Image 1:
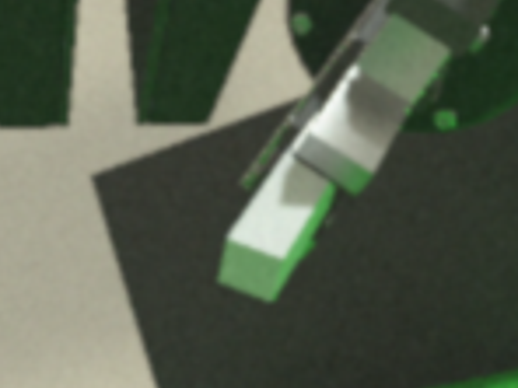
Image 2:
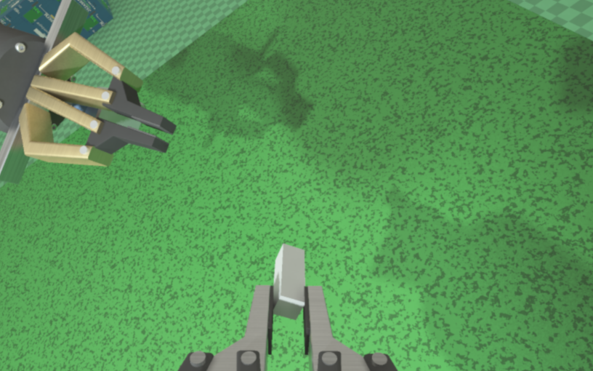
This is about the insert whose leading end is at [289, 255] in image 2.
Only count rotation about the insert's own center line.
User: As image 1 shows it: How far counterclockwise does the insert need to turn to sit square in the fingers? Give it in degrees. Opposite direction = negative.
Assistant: -20
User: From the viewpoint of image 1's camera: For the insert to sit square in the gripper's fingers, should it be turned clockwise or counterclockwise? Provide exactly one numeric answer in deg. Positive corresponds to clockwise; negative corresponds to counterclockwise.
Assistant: 20
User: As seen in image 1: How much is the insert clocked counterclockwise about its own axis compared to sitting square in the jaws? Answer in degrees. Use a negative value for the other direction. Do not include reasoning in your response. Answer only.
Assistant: 20
